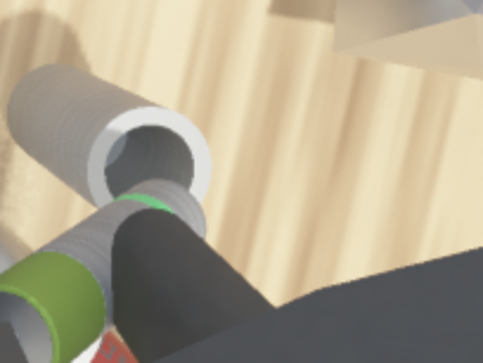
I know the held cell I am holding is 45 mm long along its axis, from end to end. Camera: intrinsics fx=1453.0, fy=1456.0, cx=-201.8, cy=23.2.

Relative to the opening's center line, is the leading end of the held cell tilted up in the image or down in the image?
Up

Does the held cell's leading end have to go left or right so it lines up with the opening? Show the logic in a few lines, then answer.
Leading end at (163, 222), opening at (149, 169)
Gap along the axis ≈ 17.0 mm
Pushed straight in, it lands at (121, 192)
Its miss has a component of 28.1 px left
Scale that way ≈ 7.67 px/mm
Offset = 28.1 / 7.67 = 3.7 mm
So: Right

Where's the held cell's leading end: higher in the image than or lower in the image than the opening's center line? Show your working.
Leading end at (163, 222), opening at (149, 169)
Gap along the axis ≈ 17.0 mm
Pushed straight in, it lands at (121, 192)
Its miss has a component of 22.7 px down in the image
Scale that way ≈ 7.73 px/mm
Offset = 22.7 / 7.73 = 2.9 mm
So: Lower

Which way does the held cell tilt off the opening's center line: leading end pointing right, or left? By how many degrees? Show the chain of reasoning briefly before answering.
Leading end at (163, 222)
30 mm back along its center line: (63, 297)
If it were straight, that would be at (262, 292)
The difference has a component of 179.5 px left
At about 10.06 px/mm, that's 179.5 / 10.06 = 17.8 mm
Its rear end leans asin(17.8 / 30) = 36° that way, so its leading end points right
So: 36° right
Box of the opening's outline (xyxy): [104, 124, 194, 214]
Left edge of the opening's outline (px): (104, 170)
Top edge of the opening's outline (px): (150, 124)
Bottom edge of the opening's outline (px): (148, 215)
